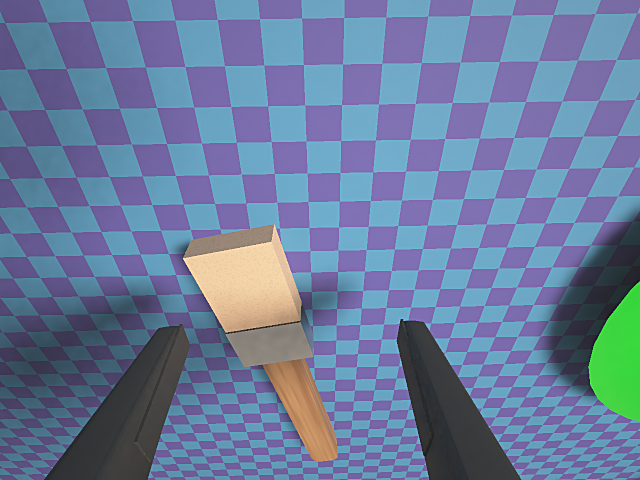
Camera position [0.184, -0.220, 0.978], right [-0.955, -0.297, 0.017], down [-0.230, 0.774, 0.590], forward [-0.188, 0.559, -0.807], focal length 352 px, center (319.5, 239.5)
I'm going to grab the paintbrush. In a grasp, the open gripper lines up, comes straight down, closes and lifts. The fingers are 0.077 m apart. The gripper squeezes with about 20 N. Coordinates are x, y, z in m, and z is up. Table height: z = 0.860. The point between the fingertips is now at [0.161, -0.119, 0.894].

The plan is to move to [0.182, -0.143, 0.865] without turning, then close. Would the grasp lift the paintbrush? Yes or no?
No
